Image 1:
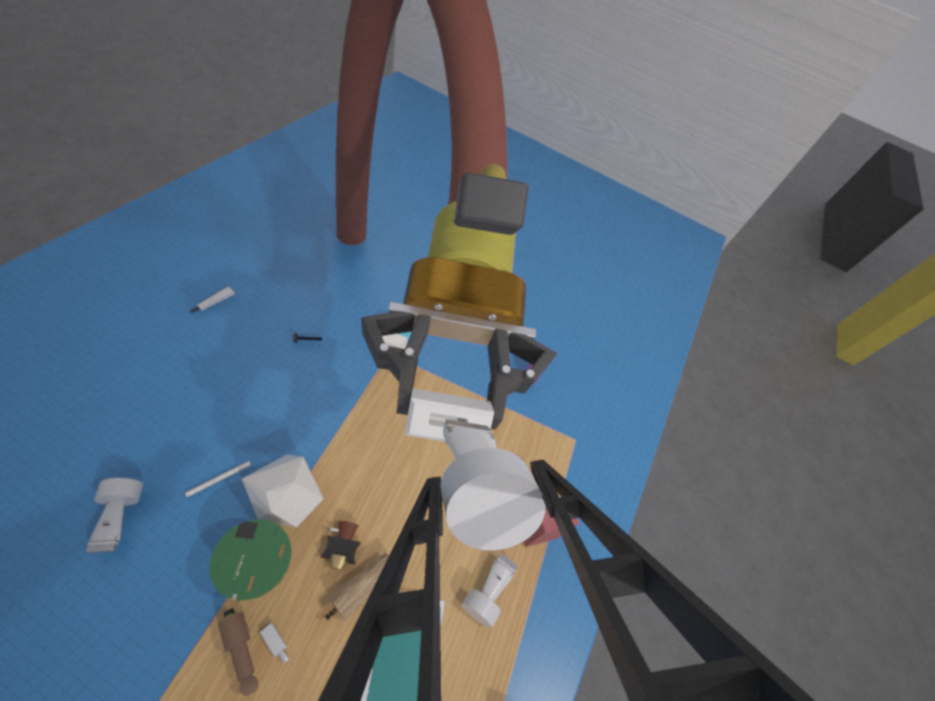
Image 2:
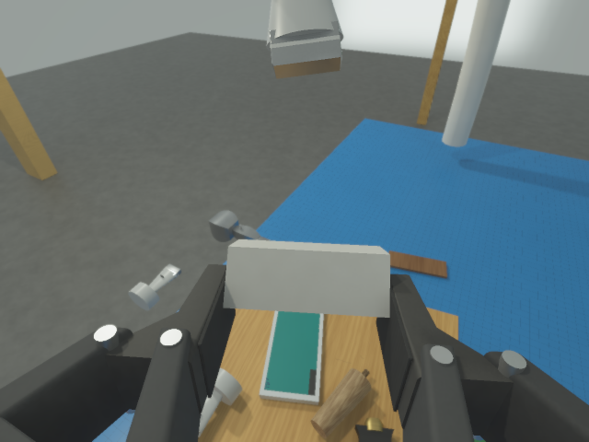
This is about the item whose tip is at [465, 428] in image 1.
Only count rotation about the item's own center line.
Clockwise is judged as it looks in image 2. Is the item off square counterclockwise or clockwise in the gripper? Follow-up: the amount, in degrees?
Counterclockwise, 23.0°
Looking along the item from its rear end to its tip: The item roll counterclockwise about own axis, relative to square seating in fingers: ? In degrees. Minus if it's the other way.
-23.0
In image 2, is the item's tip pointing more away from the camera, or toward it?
Toward
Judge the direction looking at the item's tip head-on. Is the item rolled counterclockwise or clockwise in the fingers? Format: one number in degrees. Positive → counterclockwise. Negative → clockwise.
23.0
